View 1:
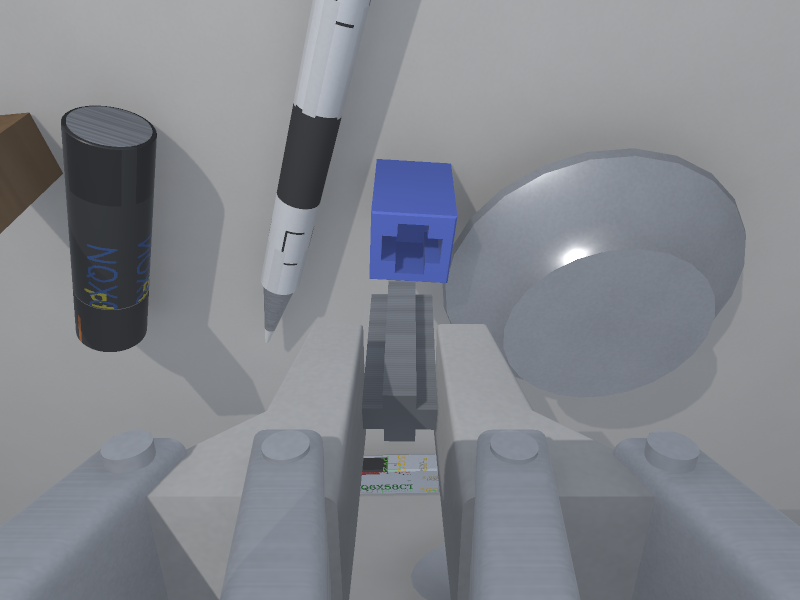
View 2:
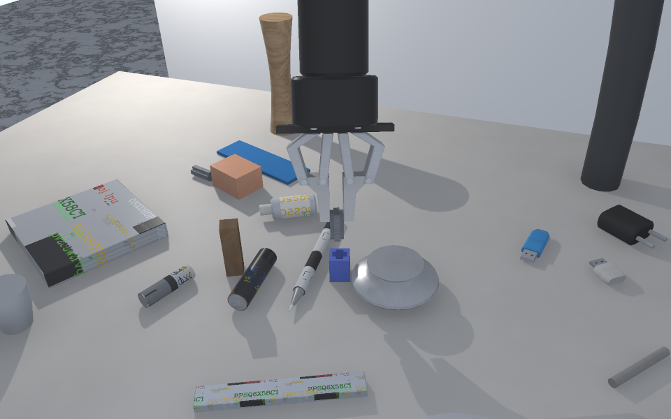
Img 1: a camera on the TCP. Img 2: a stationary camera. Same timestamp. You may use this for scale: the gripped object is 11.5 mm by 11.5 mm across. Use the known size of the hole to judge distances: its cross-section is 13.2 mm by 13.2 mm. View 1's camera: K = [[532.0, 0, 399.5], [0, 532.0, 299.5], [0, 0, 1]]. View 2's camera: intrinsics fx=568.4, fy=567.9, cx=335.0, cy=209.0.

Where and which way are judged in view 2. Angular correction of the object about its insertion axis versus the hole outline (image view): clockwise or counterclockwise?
clockwise
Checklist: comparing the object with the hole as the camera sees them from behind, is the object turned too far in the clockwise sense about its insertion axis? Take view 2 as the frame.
No
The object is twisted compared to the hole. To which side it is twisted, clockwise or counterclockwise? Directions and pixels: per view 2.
Counterclockwise
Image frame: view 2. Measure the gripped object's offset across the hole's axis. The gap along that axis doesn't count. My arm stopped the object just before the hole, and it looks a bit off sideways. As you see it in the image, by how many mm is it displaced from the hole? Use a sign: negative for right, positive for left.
+1.8 mm
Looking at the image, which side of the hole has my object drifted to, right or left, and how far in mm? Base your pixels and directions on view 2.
Left, 1.8 mm
